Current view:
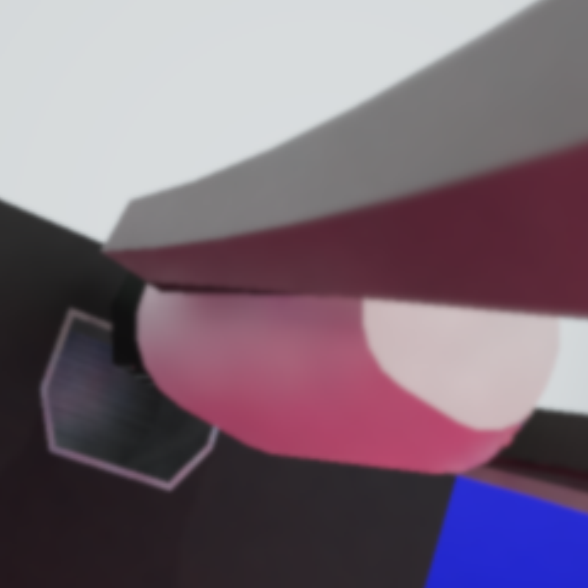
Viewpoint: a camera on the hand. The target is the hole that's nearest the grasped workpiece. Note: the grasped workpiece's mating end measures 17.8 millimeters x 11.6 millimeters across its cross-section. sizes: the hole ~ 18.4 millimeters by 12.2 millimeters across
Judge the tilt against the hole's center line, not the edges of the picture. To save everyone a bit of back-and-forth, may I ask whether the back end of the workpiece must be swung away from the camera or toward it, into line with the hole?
Away
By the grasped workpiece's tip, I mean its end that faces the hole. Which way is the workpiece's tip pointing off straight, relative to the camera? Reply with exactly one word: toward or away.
away
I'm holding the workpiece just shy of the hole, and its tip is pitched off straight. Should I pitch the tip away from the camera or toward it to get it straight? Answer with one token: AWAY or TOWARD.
TOWARD
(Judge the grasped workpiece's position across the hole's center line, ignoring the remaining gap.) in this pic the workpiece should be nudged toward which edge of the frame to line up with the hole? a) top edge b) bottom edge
b
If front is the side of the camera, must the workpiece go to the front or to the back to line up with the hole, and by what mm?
To the front, 1 mm.
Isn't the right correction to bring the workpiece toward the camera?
Yes
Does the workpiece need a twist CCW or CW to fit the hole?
It needs a 10° twist CCW.
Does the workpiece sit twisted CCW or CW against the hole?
It sits twisted 10° CW.
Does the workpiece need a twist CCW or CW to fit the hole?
It needs a 10° twist CCW.
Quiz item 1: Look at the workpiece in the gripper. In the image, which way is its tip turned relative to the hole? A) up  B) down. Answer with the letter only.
B
